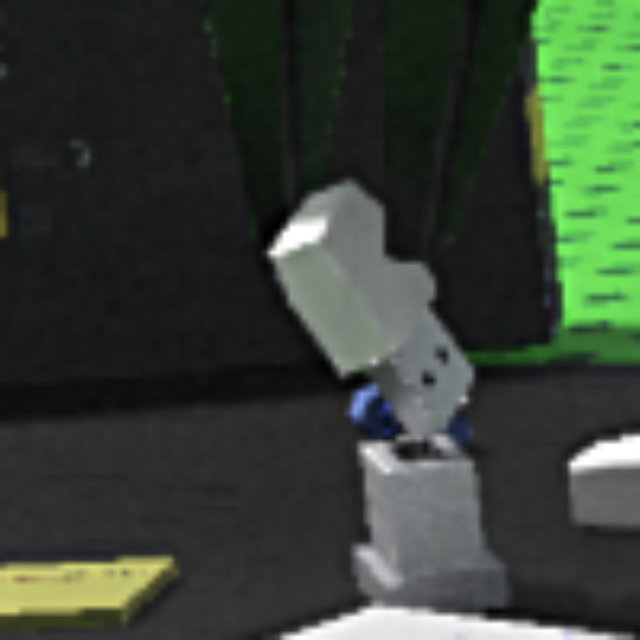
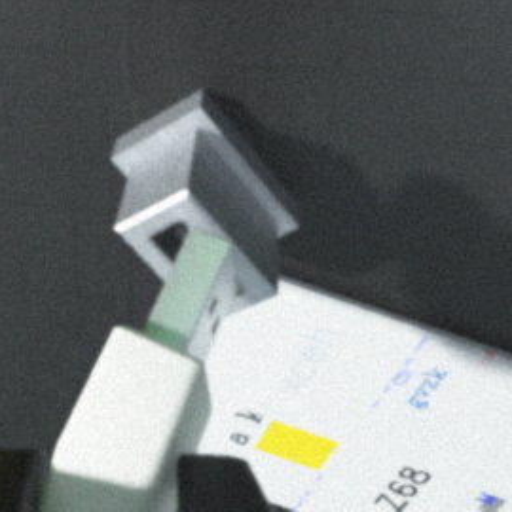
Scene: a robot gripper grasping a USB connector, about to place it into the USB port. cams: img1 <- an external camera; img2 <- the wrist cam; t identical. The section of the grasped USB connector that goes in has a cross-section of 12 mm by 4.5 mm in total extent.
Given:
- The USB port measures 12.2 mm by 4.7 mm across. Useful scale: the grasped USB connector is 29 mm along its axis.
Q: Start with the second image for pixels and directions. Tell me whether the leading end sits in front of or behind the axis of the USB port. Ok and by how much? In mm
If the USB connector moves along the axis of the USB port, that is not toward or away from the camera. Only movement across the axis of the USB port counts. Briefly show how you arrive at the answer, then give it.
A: The second image: leading end at (214, 259), USB port at (197, 264)
The first image: leading end at (446, 409), USB port at (416, 451)
Let g be the gap along the axis, d the offset away from the second image's camera, and s the offset to the right in the second image
s ≈ 1.9 mm
In the second image it looks -0.7 mm out along the axis: 0.69 g + 0.72 d - 0.01 s = -0.7
In the first image it looks 4.6 mm out along the axis: 0.98 g - 0.18 d - 0.11 s = 4.6
Solving: g = 4.0 mm, d = -4.8 mm
Final answer: 4.8 mm in front

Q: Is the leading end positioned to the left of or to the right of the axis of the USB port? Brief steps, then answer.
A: Leading end at (214, 259), USB port at (197, 264)
Gap along the axis ≈ 4.1 mm
Pushed straight in, it lands at (216, 233)
Its miss has a component of 16.7 px to the right
Scale that way ≈ 8.92 px/mm
Offset = 16.7 / 8.92 = 1.9 mm
Final answer: right

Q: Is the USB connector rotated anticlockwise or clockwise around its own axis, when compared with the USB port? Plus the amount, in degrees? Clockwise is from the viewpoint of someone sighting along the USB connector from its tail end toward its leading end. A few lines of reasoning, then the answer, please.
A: Across its leading end, its midline runs from (195, 251) to (234, 267)
Matched to the USB port, that would run from (200, 259) to (229, 259)
So it's rolled about 38° clockwise
Final answer: 38° clockwise

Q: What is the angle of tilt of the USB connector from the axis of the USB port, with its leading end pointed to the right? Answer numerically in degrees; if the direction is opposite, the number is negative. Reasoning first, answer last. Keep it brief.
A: Leading end at (214, 259)
20 mm back along its center line: (132, 449)
If it were straight, that would be at (200, 431)
The difference has a component of 67.3 px to the left
At about 11.57 px/mm, that's 67.3 / 11.57 = 5.8 mm
Its tail end leans asin(5.8 / 20) = 17° that way, so its leading end points to the right
Final answer: 17

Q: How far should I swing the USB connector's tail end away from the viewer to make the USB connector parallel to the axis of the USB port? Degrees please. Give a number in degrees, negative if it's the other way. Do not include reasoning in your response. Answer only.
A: -24

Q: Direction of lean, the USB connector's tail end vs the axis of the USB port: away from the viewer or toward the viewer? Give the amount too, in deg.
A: 24° away

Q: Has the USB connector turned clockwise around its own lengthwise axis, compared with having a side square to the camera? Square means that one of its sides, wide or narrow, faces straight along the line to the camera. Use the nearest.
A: no
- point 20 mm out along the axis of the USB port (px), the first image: (397, 286)
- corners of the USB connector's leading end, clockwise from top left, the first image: (448, 385), (477, 374), (444, 432), (415, 443)
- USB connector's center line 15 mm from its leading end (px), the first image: (377, 311)
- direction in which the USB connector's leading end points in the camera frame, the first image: [0.54, 0.76, 0.36]
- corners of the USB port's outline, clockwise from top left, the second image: (148, 236), (181, 220), (244, 291), (211, 305)
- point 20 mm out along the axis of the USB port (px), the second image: (179, 421)
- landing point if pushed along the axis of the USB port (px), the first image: (450, 442)

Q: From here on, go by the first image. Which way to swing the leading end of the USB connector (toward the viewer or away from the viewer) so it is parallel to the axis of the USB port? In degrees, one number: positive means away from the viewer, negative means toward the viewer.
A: -12

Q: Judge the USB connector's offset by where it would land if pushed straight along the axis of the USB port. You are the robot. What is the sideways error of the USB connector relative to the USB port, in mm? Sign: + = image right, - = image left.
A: +4.1 mm

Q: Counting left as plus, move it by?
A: 4.1 mm
